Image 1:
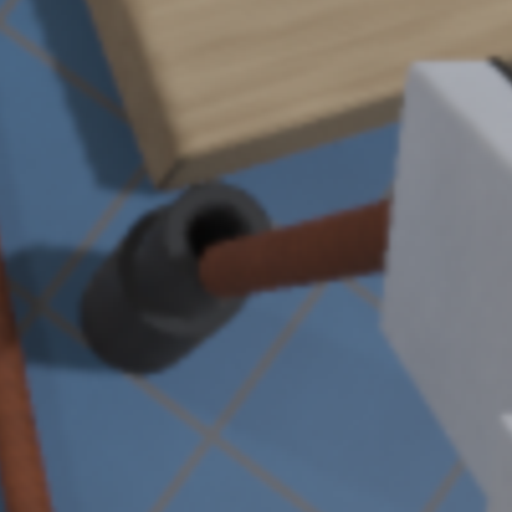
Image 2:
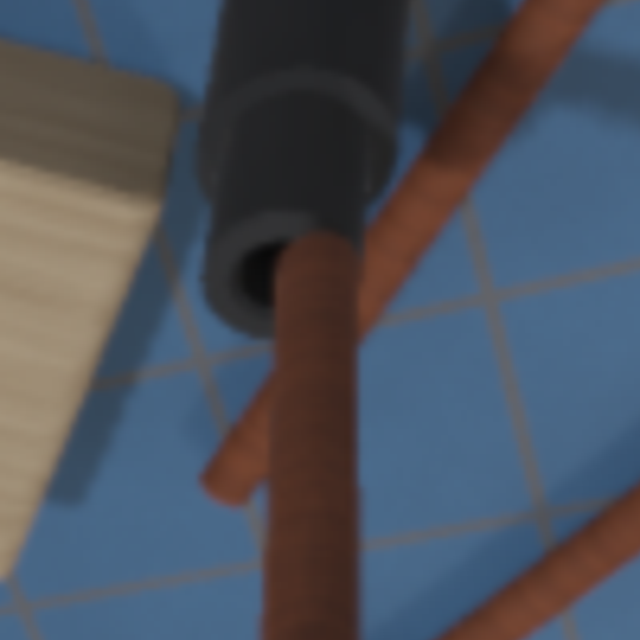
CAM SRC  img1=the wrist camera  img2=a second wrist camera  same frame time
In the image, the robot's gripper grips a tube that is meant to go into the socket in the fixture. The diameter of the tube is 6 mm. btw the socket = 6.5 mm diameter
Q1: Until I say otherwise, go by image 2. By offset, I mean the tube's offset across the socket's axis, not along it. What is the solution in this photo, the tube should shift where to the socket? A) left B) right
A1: A

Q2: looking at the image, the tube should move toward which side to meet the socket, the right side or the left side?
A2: the left side

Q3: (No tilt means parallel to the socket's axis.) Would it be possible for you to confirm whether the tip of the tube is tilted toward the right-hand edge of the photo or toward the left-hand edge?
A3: It is tilted toward the left-hand edge.

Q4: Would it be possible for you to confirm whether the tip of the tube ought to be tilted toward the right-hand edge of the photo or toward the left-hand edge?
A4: It ought to be tilted toward the right-hand edge.

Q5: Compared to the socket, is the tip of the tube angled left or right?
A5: Left.

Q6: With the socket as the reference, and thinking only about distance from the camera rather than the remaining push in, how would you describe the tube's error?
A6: Closer to the camera than the target

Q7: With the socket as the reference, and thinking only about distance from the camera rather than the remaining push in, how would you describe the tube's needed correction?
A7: Further from the camera

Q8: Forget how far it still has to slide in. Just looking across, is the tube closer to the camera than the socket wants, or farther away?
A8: closer

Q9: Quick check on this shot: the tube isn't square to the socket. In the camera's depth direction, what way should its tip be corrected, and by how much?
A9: Toward the camera, 8°
